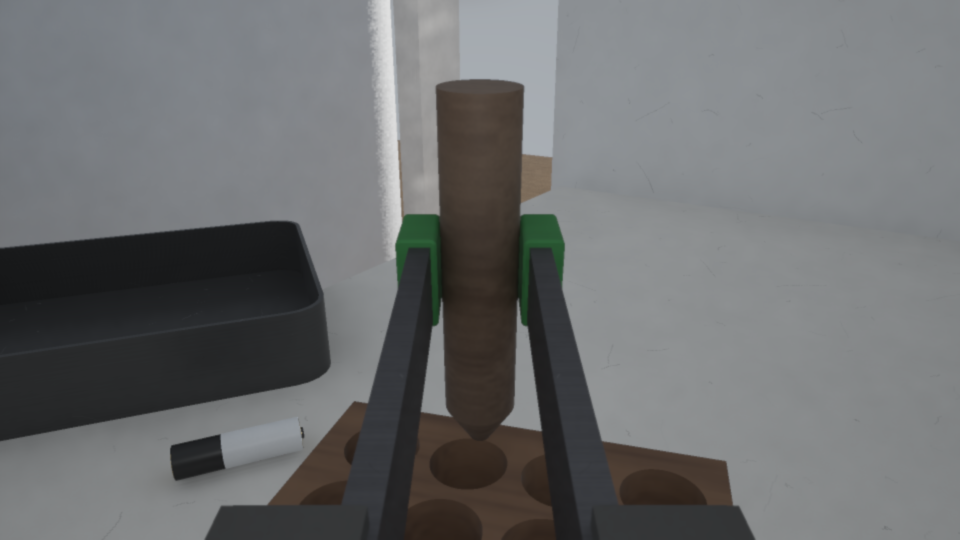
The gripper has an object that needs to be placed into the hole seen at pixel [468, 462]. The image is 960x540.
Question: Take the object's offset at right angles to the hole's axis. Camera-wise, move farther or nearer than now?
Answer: Nearer
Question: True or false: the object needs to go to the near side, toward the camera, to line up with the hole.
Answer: True
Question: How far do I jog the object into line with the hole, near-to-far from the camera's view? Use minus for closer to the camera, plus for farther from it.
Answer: -8.0 mm
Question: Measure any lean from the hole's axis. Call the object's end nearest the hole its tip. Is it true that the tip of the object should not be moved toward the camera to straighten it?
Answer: No
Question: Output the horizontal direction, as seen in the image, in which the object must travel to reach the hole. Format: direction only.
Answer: left
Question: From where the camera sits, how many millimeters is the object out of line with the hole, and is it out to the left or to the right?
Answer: 3.1 mm, to the right
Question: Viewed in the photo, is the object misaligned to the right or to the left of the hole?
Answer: Right
